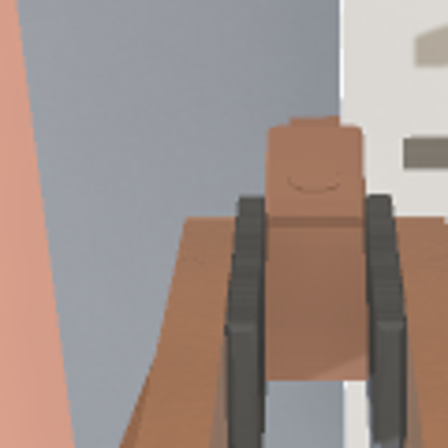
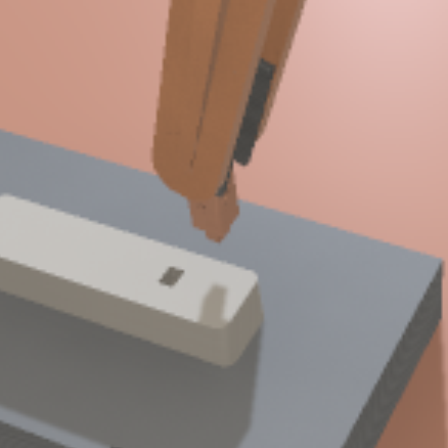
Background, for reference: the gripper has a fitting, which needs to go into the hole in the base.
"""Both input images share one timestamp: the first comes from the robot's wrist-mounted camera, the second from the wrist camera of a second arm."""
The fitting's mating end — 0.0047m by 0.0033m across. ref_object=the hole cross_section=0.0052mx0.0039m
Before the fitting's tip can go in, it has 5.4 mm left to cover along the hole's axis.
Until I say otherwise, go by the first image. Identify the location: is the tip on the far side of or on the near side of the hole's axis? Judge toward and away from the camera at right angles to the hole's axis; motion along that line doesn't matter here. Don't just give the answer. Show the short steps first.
The first image: tip at (314, 131), hole at (431, 153)
The second image: tip at (218, 234), hole at (171, 276)
Let g be the gap along the axis, d the offset away from the first image's camera, and s the offset to the right in the first image
s ≈ -10.5 mm
In the first image it looks -3.0 mm out along the axis: 0.59 g + 0.8 d + 0.04 s = -3.0
In the second image it looks 12.2 mm across the axis (right is positive): -0.78 d - 0.62 s = 12.2
Solving: g = 5.5 mm, d = -7.3 mm
=> Near side
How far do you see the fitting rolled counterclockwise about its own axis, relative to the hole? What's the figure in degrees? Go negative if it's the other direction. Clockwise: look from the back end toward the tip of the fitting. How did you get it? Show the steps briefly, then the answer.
Across its tip, its midline runs from (288, 131) to (340, 131)
Matched to the hole, that would run from (288, 131) to (340, 130)
So it's rolled about 1° clockwise
=> -1
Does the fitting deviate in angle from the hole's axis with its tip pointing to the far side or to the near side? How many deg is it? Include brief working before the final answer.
Tip at (314, 131)
30 mm back along its center line: (316, 348)
If it were straight, that would be at (320, 355)
The difference has a component of 7.5 px to the near side
At about 9.59 px/mm, that's 7.5 / 9.59 = 0.8 mm
Its back end leans asin(0.8 / 30) = 2° that way, so its tip points to the far side
=> Far side, 2°
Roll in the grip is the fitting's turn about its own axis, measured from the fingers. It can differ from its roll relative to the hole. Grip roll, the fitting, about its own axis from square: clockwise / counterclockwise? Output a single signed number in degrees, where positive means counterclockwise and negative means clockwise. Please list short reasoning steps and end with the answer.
Across its tip, its midline runs from (288, 131) to (340, 131)
Square in the fingers, that would run from (288, 131) to (340, 131)
So it's rolled about 0°
=> 0
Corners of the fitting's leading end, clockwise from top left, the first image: (288, 116), (340, 115), (340, 146), (288, 146)
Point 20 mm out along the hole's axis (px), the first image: (444, 291)
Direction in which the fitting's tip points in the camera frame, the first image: [0.00, -0.61, 0.79]
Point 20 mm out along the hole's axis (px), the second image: (153, 210)
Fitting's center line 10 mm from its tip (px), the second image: (213, 201)
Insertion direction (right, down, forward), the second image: [0.03, 0.63, 0.78]
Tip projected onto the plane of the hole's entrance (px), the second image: (222, 251)
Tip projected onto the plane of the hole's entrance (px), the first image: (313, 96)
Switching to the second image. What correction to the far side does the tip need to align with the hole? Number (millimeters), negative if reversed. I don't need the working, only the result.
-4.2
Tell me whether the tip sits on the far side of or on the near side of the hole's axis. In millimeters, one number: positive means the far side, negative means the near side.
+4.2
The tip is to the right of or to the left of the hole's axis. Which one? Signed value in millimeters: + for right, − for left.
+12.1
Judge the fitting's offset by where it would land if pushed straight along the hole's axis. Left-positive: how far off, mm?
-12.1 mm
